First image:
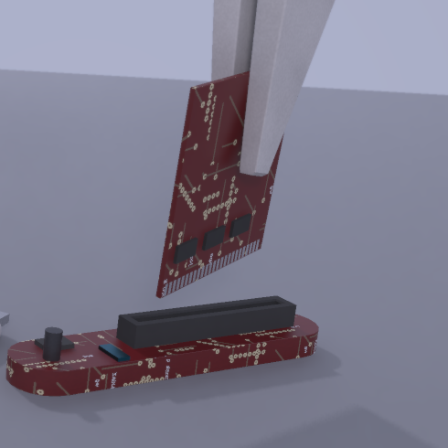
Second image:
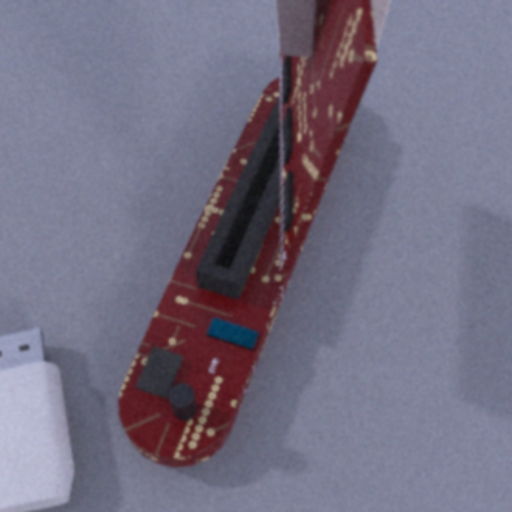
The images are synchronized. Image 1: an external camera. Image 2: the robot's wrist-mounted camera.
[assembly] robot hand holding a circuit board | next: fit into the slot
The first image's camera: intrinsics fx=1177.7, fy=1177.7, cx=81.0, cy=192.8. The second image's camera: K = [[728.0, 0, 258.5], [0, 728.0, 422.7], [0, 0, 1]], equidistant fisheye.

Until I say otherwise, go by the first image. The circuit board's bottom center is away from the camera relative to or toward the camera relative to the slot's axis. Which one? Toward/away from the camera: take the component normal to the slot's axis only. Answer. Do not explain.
Toward

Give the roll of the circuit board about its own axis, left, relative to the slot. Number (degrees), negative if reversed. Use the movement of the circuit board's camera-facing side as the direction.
-19

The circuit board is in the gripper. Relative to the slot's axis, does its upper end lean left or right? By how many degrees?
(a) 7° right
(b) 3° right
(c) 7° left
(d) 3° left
b

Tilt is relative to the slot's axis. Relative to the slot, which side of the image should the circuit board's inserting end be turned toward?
Right

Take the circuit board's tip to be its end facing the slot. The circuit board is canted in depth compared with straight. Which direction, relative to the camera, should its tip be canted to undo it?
Toward the camera
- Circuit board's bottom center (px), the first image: [211, 271]
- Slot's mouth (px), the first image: [210, 309]
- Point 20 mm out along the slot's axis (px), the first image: [219, 245]
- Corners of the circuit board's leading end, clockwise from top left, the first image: [156, 296], [255, 247], [259, 249], [161, 298]
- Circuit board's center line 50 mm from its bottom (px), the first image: [241, 107]
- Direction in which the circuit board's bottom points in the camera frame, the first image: [-0.12, 0.92, 0.38]
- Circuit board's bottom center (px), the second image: [283, 154]
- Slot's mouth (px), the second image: [266, 167]
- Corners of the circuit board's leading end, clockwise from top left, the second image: [279, 58], [286, 58], [288, 270], [280, 269]
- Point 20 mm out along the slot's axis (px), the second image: [268, 105]
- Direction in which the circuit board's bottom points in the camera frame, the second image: [-0.13, 0.22, 0.97]
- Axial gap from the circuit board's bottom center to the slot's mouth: 14.2 mm
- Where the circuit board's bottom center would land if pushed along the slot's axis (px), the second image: [280, 195]
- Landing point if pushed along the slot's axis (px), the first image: [205, 318]

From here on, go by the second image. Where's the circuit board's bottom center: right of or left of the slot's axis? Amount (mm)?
Right, 3.5 mm

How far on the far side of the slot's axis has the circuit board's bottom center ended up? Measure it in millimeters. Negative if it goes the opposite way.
-7.8

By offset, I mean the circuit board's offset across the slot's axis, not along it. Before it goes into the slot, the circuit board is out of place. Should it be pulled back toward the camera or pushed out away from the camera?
Pushed out

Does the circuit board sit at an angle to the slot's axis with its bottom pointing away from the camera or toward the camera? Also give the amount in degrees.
Away, 6°

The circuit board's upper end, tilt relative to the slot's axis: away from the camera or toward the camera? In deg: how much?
Toward, 6°
